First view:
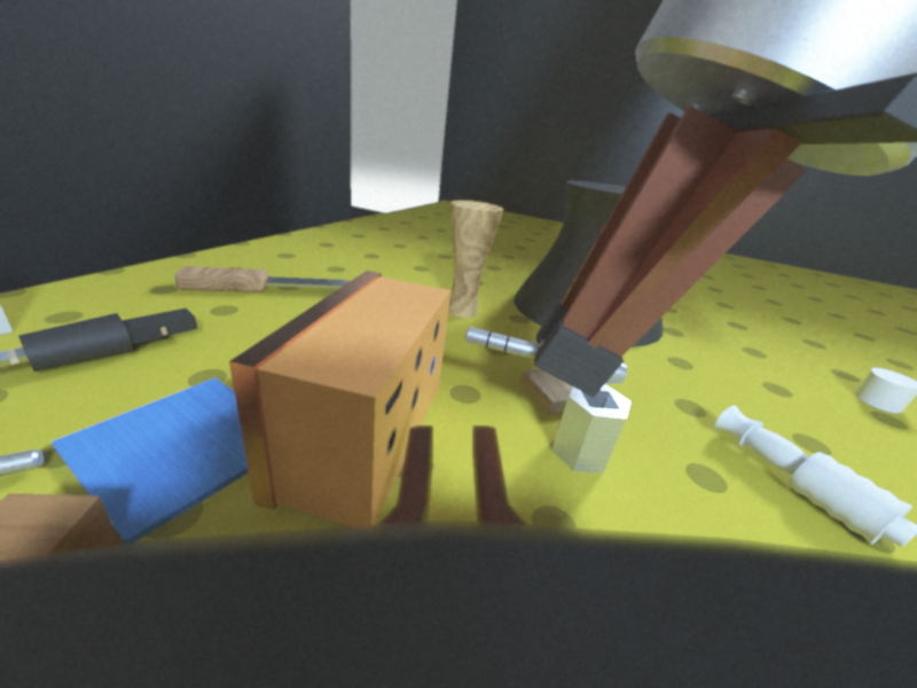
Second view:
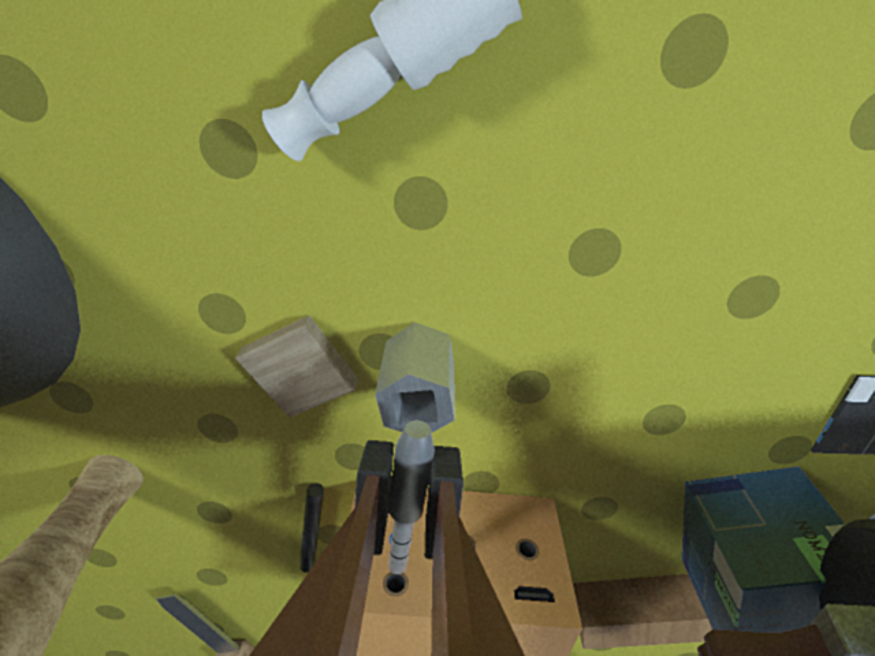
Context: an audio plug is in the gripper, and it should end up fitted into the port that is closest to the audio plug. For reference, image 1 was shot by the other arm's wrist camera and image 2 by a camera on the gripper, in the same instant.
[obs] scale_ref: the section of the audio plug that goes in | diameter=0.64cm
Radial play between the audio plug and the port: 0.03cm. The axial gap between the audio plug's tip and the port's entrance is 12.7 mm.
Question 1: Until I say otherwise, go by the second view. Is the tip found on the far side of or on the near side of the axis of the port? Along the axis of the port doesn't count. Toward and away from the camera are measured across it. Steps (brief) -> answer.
The second view: tip at (397, 566), port at (395, 583)
The first view: tip at (466, 333), port at (436, 330)
Let g be the gap along the axis, d the offset away from the second view's camera, and s the offset to the right in the second view
s ≈ 0.0 mm
In the second view it looks 5.0 mm out along the axis: 0.49 g + 0.87 d = 5.0
In the first view it looks 12.3 mm out along the axis: 0.98 g + 0.09 d - 0.17 s = 12.3
Solving: g = 12.7 mm, d = -1.4 mm
=> near side
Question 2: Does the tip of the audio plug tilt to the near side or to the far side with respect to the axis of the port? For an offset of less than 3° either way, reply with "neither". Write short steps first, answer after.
Tip at (397, 566)
50 mm back along its center line: (412, 463)
If it were straight, that would be at (405, 466)
The difference has a component of 4.2 px to the far side
At about 2.72 px/mm, that's 4.2 / 2.72 = 1.5 mm
Its rear end leans asin(1.5 / 50) = 2° that way, so its tip points to the near side
=> neither
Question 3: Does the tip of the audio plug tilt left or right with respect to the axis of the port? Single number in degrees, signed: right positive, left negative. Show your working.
Tip at (397, 566)
50 mm back along its center line: (412, 463)
If it were straight, that would be at (405, 466)
The difference has a component of 7.1 px right
At about 3.48 px/mm, that's 7.1 / 3.48 = 2.0 mm
Its rear end leans asin(2.0 / 50) = 2° that way, so its tip points left
=> -2
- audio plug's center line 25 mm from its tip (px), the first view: (526, 349)
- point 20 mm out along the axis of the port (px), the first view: (483, 340)
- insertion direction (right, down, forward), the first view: [-0.97, -0.20, 0.14]
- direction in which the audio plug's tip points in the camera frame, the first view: [-0.95, -0.25, 0.16]
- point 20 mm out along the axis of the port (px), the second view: (398, 550)
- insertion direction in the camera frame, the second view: [-0.09, 0.84, 0.53]
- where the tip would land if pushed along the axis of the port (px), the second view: (395, 587)
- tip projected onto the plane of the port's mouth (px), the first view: (436, 327)
